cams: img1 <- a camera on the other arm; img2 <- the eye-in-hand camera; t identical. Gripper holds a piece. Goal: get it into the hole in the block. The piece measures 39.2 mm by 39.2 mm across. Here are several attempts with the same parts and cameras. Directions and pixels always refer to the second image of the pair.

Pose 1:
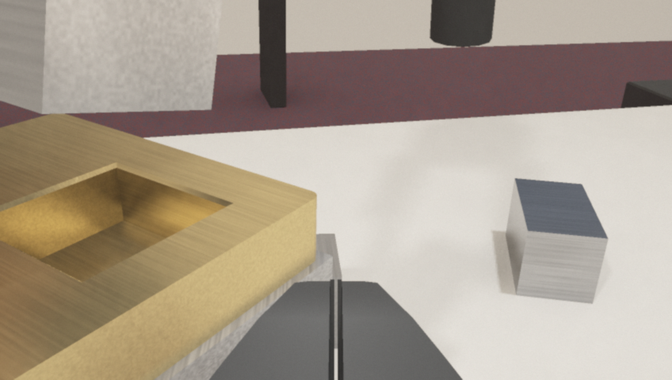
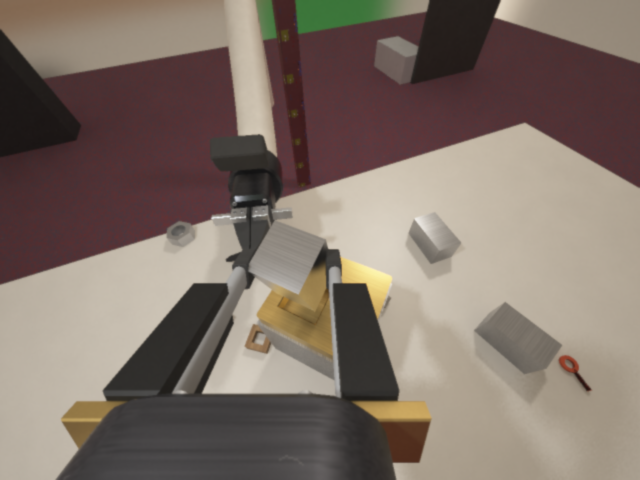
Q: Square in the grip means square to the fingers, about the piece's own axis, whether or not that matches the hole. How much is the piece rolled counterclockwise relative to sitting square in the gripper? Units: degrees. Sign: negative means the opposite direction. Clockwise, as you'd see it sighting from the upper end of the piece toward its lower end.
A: -25.4
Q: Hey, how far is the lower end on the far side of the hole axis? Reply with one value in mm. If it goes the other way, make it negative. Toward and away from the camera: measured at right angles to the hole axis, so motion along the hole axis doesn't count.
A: +1.7
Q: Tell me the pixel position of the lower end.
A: (305, 281)

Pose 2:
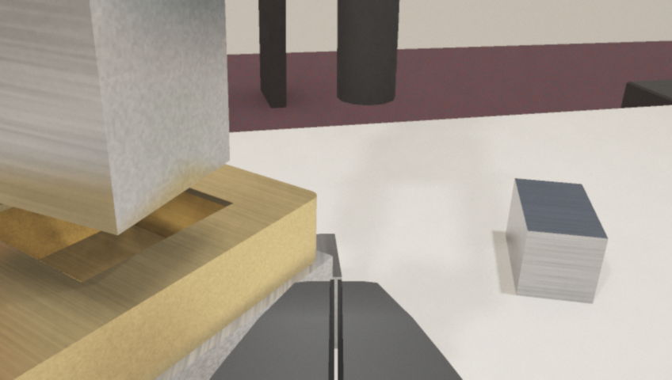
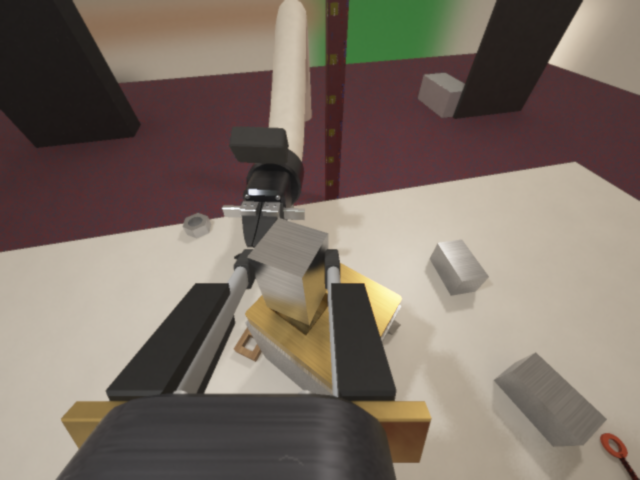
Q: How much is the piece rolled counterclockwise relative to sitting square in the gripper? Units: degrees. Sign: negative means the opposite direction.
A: -24.5
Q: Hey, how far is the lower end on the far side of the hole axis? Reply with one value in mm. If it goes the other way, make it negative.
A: +1.9
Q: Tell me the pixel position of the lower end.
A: (298, 296)
